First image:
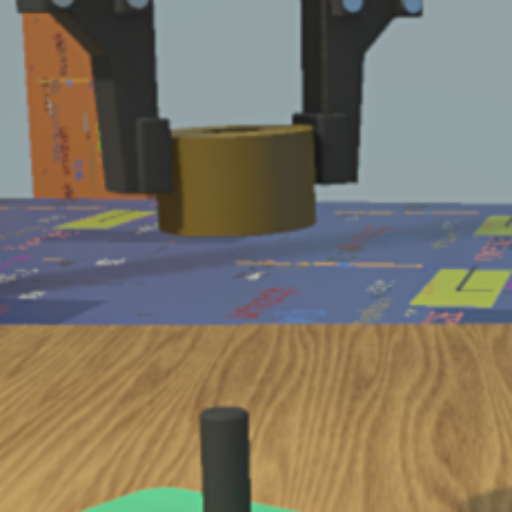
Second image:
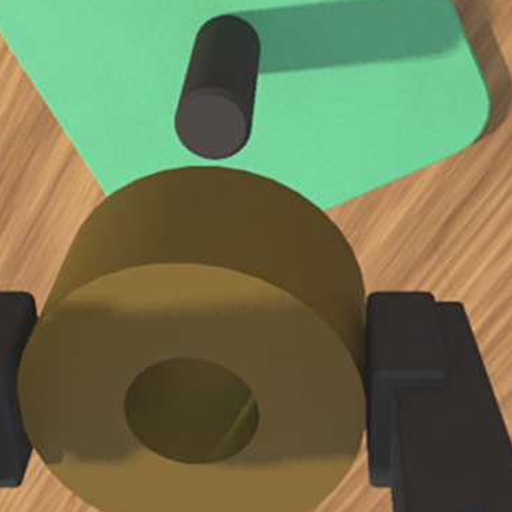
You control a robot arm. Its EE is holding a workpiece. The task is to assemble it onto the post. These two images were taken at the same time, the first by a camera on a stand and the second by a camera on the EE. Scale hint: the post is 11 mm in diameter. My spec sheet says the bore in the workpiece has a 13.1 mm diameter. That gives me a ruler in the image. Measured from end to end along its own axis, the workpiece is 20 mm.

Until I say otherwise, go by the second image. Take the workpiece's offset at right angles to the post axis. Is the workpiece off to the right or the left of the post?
It's off to the right.

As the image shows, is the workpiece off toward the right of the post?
Yes

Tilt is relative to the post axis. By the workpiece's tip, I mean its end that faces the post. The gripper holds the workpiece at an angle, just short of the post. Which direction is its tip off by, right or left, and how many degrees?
Right, 2 degrees

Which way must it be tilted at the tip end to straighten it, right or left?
left

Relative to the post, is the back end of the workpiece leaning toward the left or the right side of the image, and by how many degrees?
Toward the left side, 2 degrees

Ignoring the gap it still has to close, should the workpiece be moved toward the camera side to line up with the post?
Yes
